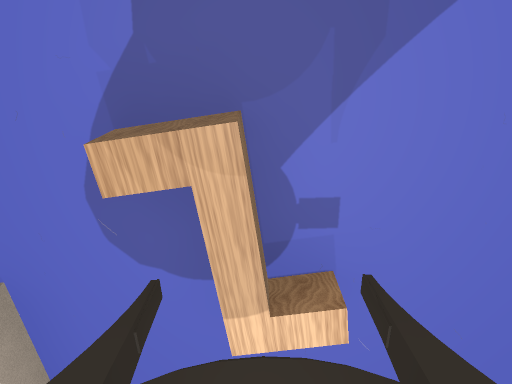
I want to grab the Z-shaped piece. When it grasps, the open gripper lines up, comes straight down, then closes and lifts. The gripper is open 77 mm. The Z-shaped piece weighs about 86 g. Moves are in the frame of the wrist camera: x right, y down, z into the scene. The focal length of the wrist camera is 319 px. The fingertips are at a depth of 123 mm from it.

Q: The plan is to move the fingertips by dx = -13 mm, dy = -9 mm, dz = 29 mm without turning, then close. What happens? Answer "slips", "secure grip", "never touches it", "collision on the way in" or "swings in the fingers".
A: secure grip
